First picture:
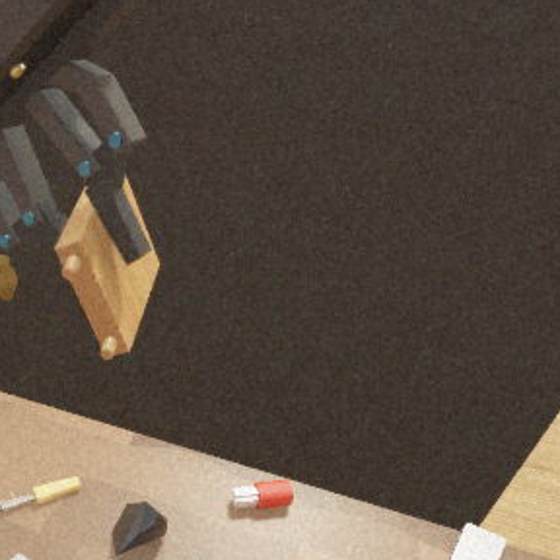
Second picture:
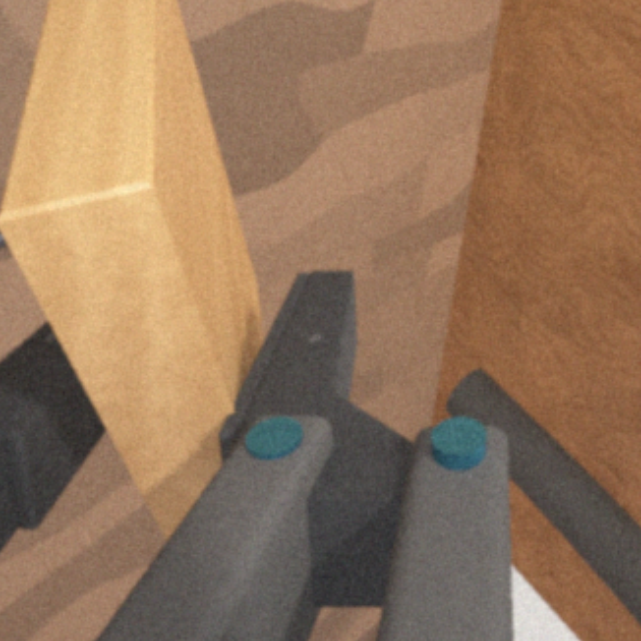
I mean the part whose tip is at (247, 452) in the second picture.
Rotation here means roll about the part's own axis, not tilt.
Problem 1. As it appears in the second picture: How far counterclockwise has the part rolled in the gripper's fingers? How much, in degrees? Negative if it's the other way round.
19
